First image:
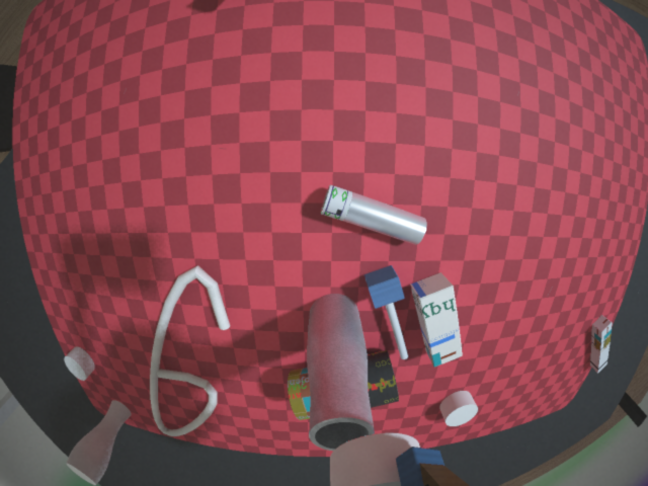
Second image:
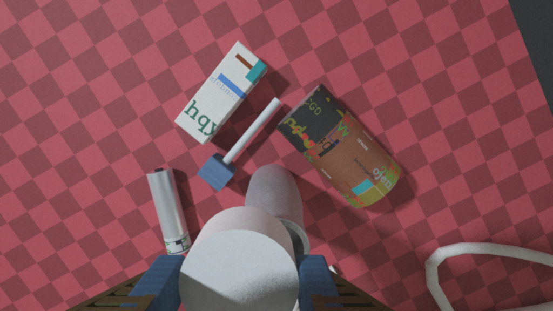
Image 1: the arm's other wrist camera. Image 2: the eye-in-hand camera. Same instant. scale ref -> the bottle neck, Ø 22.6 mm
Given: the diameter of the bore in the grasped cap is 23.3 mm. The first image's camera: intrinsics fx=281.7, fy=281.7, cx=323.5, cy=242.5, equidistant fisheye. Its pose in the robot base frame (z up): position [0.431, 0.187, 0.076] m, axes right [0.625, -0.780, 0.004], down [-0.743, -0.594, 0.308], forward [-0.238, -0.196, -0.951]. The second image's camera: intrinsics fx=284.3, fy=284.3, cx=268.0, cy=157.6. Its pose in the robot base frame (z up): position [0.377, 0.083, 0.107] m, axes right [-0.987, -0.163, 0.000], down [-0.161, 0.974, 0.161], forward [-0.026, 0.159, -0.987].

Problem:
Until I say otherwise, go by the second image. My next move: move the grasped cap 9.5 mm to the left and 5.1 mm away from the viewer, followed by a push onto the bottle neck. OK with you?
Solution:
No. That move goes the wrong way. Shift the grasped cap 9.5 mm to the right and 5.1 mm away from the viewer. Then push it straight on.
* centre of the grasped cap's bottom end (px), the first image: (375, 455)
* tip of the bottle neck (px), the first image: (341, 436)
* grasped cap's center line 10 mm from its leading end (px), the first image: (379, 482)
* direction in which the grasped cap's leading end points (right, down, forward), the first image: [0.00, -0.31, 0.95]
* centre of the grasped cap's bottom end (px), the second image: (244, 252)
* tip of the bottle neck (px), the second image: (275, 251)
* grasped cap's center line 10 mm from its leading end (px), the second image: (241, 272)
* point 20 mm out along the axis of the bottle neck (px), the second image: (277, 288)
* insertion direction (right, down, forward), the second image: [0.00, -0.16, 0.99]
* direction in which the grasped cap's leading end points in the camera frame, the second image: [0.00, -0.16, 0.99]
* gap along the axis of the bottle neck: 11.7 mm
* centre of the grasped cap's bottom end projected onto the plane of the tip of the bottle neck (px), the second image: (247, 234)
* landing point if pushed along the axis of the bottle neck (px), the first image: (370, 427)
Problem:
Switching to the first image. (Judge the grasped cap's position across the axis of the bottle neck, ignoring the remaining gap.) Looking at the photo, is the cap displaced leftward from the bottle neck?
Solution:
No
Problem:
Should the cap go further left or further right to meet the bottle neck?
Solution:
left
